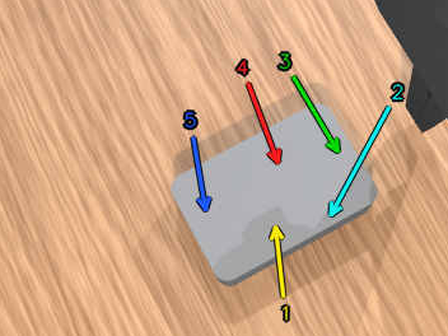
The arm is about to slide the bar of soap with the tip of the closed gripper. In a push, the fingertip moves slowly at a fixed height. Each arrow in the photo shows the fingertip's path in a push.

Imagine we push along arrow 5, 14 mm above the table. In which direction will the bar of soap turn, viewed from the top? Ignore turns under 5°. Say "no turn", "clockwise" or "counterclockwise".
counterclockwise
